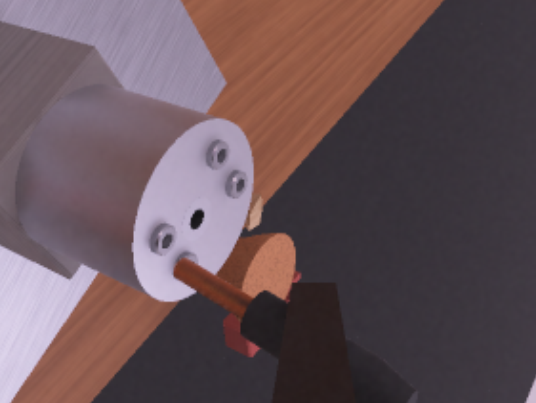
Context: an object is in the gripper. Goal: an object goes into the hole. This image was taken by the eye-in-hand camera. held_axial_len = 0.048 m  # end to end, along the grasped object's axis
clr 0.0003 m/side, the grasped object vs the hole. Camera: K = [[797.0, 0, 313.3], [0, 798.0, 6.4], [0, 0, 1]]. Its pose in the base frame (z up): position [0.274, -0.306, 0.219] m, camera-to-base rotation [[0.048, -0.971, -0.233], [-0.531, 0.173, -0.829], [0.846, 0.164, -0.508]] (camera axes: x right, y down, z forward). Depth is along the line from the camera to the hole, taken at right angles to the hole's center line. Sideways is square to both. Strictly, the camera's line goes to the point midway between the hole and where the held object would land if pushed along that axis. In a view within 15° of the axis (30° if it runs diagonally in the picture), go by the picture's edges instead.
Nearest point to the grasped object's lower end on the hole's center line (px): (244, 237)
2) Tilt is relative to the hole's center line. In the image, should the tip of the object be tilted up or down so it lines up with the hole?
down
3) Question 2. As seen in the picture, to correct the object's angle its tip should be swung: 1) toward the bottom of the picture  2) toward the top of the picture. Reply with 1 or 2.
1
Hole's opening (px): (196, 219)
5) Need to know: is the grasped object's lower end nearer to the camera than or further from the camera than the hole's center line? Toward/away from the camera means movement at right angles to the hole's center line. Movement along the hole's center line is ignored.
Nearer
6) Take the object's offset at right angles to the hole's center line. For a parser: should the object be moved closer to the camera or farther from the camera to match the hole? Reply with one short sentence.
It should be moved farther from the camera.
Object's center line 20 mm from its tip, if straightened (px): (267, 304)
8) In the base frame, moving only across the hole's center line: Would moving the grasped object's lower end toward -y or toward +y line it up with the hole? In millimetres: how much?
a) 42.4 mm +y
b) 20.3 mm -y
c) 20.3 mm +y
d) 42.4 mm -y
b
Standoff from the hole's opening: 12.7 mm
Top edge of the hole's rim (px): (201, 209)
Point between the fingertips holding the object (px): (313, 323)
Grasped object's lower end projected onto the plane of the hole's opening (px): (128, 244)
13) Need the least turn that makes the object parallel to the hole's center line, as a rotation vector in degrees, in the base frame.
[1, 7, 0]
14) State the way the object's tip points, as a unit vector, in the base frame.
[0.13, -0.02, -0.99]
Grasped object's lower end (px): (178, 266)
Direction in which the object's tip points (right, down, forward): [-0.82, -0.29, 0.49]
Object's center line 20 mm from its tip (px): (264, 319)
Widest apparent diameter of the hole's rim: 22 px
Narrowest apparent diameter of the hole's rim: 12 px
